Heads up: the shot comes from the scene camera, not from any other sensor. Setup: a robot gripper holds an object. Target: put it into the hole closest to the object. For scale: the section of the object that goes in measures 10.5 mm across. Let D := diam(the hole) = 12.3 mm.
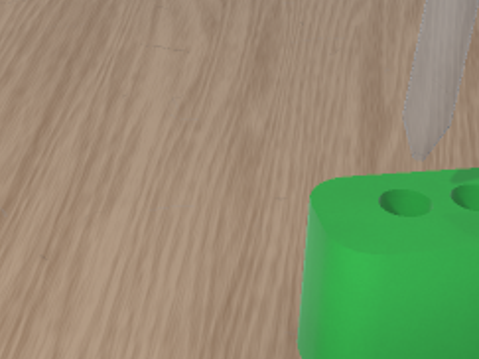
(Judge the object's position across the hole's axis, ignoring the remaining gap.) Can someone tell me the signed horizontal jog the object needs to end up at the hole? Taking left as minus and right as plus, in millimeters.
-1.5 mm
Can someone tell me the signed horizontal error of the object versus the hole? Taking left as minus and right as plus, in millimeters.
+1.5 mm
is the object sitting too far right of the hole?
yes
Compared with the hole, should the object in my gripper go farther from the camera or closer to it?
It should go farther from the camera.
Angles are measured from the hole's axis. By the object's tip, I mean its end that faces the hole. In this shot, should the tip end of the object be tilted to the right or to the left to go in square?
It should be tilted to the right.
